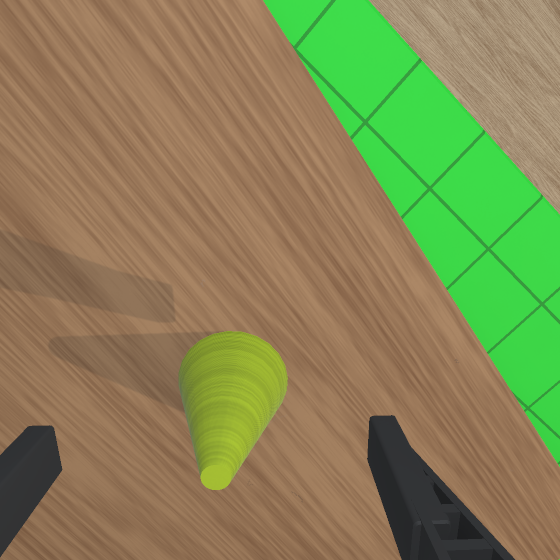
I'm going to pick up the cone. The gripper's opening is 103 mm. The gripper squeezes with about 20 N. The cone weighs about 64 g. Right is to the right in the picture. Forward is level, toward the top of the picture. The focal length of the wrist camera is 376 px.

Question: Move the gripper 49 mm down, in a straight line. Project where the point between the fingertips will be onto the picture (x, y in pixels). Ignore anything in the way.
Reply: (229, 370)

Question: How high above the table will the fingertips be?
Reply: 22 mm

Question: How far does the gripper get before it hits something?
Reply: All the way

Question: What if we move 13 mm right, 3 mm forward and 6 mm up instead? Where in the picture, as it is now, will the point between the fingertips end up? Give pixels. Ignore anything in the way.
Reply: (253, 447)

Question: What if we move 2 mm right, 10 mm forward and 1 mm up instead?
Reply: (218, 420)

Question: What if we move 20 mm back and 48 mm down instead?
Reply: (231, 409)

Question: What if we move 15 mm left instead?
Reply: (170, 444)

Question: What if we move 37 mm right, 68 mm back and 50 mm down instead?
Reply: (308, 489)

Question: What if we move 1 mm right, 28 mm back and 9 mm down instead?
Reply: (225, 490)

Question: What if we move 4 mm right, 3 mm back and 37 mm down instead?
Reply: (237, 390)

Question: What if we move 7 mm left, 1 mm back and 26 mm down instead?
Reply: (207, 401)
